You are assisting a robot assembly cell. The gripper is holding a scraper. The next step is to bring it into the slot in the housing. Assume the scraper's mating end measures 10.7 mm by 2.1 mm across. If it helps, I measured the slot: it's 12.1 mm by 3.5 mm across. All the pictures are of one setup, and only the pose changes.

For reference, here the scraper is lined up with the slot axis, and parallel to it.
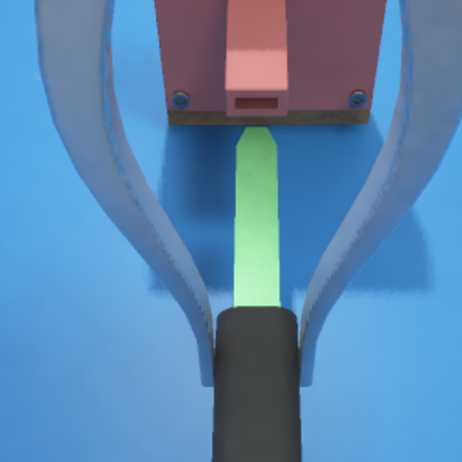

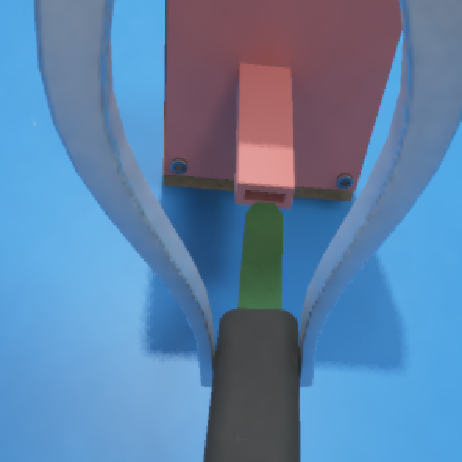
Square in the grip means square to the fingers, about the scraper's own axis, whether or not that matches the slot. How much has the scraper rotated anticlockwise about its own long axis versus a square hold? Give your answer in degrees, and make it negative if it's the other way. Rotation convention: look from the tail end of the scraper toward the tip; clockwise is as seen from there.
0
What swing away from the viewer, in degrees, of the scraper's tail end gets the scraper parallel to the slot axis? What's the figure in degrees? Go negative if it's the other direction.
18
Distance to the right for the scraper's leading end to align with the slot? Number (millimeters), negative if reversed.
0.0
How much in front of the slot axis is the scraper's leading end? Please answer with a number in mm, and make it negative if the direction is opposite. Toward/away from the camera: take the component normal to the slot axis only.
0.0

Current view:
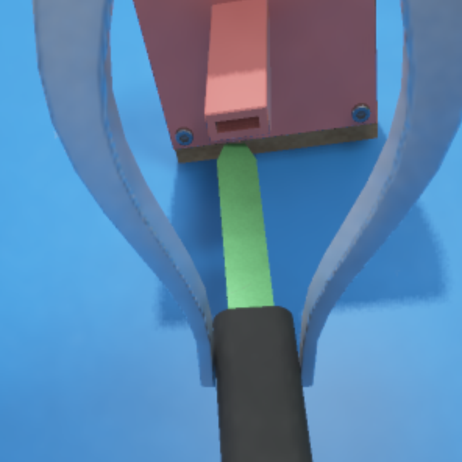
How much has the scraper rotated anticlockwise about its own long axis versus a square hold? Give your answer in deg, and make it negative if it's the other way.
0
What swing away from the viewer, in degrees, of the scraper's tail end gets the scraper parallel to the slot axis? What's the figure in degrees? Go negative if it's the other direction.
1
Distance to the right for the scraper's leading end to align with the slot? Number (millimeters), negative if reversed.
0.6
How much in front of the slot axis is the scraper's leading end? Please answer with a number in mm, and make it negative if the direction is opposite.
-3.9

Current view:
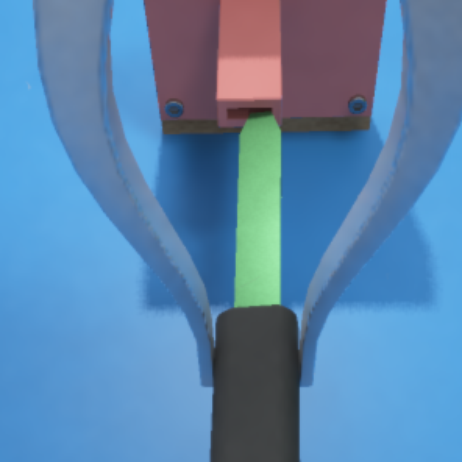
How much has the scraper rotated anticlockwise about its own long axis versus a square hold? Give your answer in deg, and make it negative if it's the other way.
7
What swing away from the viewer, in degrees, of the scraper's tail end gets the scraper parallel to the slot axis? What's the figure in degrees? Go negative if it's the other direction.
-3
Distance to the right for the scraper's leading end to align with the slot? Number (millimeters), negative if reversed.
-3.0
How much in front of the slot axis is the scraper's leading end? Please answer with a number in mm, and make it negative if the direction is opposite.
0.1

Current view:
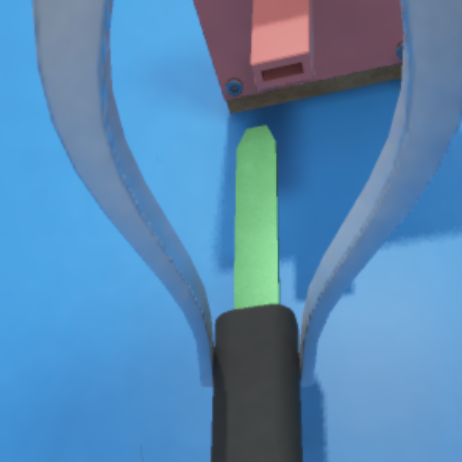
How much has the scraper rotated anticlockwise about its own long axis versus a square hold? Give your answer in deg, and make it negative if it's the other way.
13
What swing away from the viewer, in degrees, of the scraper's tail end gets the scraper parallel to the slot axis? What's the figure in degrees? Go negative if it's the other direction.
0
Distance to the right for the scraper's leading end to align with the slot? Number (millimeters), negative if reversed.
6.9
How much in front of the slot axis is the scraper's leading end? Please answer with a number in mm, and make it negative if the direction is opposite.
1.8
